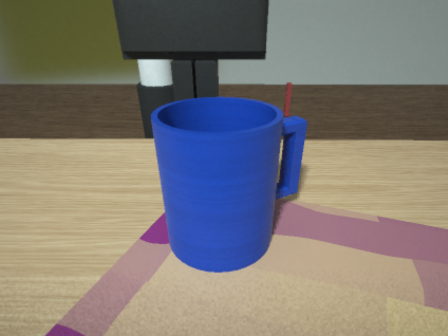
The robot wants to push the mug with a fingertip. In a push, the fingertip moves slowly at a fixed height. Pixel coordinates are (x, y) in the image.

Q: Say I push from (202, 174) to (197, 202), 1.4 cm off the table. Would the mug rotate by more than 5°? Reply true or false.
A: true
